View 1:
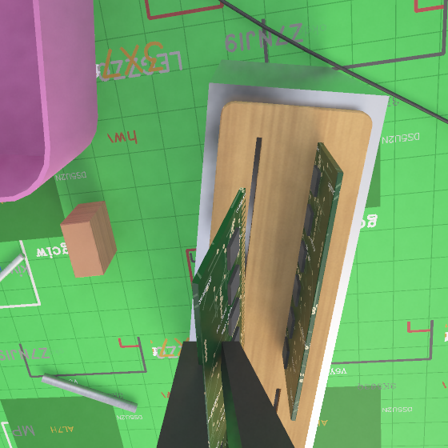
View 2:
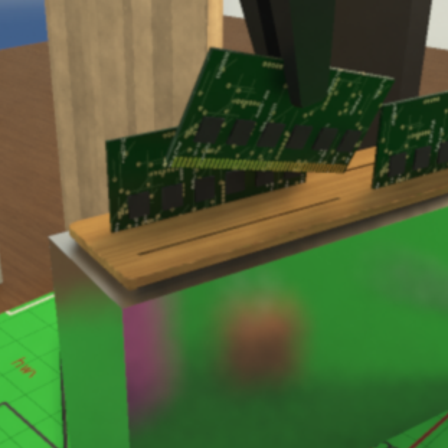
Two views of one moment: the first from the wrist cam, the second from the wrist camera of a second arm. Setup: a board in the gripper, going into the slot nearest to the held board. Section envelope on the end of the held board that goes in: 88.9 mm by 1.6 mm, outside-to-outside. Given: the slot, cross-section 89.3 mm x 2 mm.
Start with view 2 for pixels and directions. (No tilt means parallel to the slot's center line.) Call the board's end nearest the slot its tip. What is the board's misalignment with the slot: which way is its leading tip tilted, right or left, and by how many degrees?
Left, 22 degrees
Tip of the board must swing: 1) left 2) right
2
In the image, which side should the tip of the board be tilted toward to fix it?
Right
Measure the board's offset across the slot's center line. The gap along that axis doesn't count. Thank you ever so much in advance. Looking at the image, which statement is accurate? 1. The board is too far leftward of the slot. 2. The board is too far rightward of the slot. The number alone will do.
2
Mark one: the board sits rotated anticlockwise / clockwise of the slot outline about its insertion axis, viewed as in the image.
anticlockwise
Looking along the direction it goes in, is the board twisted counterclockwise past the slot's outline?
Yes.
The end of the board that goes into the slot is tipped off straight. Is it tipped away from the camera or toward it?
away
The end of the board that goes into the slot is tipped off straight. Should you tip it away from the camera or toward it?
toward
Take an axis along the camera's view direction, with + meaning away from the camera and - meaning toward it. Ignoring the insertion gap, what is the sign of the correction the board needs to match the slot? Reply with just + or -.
-
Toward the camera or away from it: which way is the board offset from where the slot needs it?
Away
